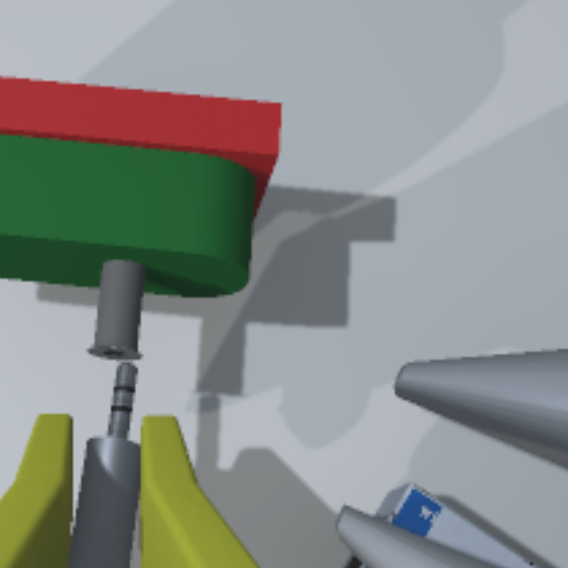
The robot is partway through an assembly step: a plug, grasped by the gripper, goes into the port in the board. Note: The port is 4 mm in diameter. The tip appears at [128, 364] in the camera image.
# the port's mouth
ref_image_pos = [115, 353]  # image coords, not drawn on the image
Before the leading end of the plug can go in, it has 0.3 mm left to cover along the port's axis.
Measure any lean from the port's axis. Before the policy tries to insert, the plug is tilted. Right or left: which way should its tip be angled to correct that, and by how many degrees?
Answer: Left, 2.6 degrees
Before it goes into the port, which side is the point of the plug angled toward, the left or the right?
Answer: It's angled toward the right.
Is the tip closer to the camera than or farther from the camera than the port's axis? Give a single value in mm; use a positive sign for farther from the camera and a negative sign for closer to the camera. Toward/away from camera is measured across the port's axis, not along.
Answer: 6
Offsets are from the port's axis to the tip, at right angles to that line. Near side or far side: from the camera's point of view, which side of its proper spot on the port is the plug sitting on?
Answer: Far side
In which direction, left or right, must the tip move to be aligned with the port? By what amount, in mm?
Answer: left, 2 mm
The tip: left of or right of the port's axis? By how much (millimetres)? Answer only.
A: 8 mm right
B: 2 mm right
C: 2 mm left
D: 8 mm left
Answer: B
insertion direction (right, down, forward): [0.10, -0.94, 0.34]
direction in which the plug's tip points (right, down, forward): [0.15, -0.89, 0.43]
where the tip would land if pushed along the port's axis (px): [128, 363]
